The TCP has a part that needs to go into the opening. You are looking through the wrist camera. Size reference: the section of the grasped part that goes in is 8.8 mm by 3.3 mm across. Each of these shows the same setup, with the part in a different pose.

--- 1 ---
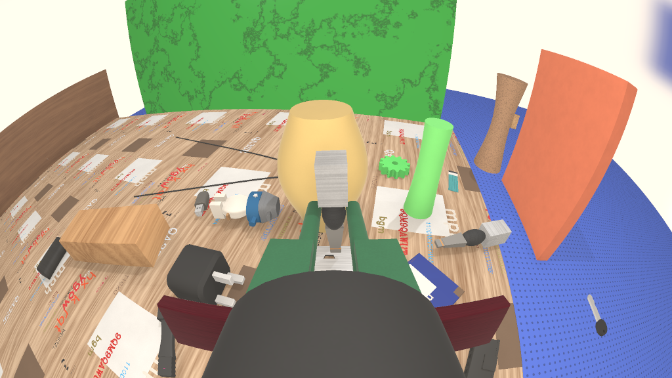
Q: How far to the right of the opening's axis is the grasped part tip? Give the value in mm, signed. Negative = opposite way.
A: 5.3

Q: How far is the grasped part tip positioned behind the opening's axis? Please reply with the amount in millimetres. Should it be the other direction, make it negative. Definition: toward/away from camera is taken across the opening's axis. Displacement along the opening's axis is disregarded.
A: 1.0

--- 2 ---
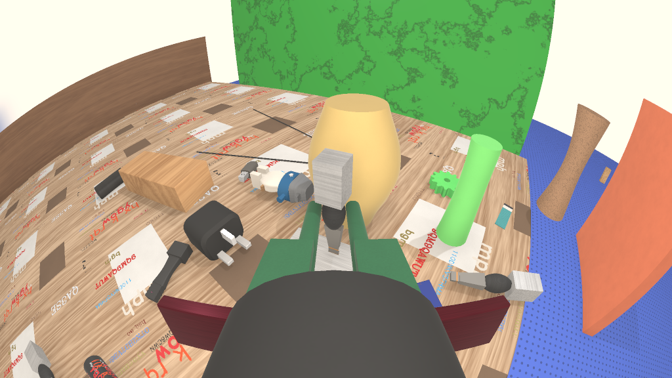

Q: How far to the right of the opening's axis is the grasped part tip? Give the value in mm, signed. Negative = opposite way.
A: 0.0

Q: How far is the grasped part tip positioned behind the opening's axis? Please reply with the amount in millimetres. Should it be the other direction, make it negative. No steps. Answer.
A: 0.0

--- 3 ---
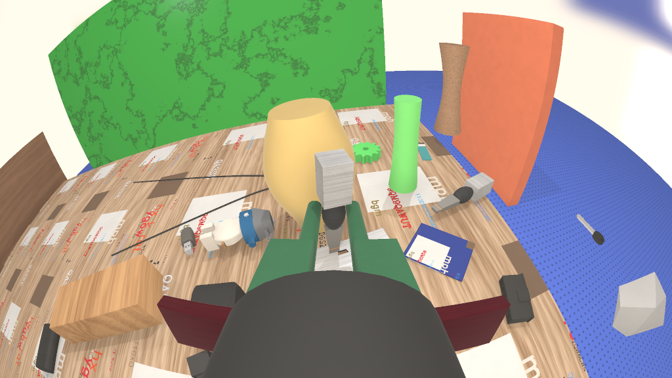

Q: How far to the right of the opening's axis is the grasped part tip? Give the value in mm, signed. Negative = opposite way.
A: -7.2

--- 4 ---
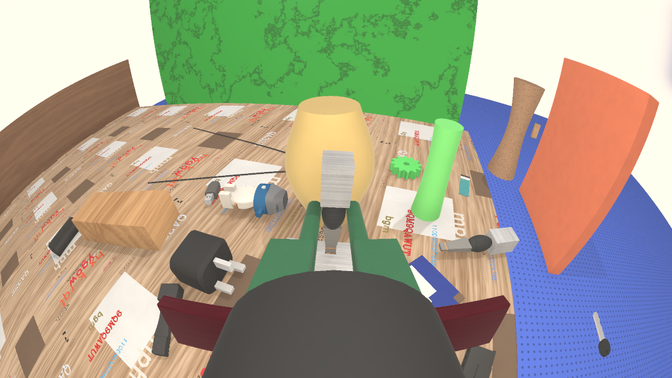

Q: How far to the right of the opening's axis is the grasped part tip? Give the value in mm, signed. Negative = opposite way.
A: -0.2

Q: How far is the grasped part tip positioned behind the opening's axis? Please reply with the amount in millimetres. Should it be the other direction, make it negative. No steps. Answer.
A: -1.7

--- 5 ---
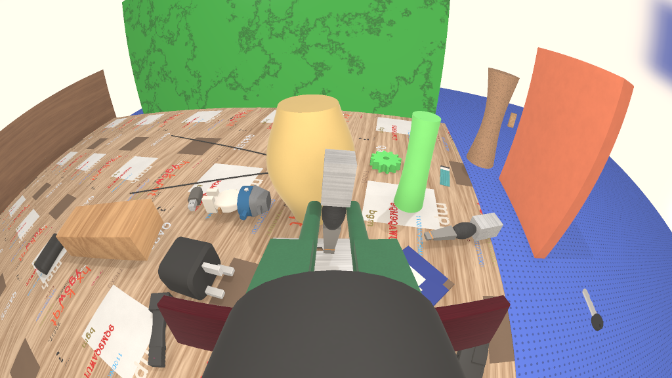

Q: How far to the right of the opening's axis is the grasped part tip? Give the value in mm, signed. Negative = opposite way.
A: 8.9

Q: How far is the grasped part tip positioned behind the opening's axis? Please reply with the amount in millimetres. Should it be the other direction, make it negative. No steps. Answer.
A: -6.6
